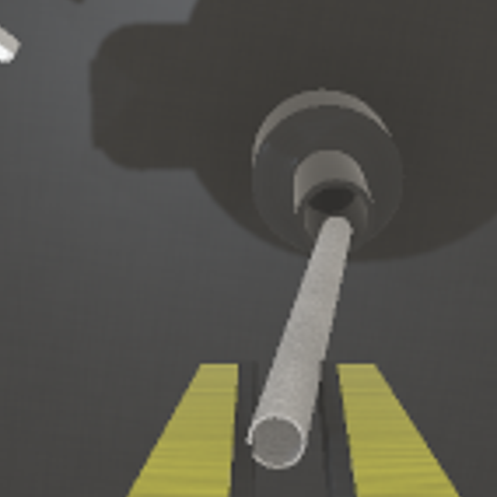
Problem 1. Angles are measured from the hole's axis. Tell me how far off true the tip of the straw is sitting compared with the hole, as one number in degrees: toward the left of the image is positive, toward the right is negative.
-5.1°

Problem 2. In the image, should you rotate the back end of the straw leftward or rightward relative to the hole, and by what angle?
Rightward, 5.1°

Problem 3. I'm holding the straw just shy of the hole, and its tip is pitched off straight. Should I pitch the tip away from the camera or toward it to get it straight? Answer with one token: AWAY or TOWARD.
TOWARD

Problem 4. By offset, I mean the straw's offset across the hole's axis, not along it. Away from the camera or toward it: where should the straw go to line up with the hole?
Toward it

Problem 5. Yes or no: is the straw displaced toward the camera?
No

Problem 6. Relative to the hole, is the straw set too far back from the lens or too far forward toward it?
Too far back from the lens, 2 mm.
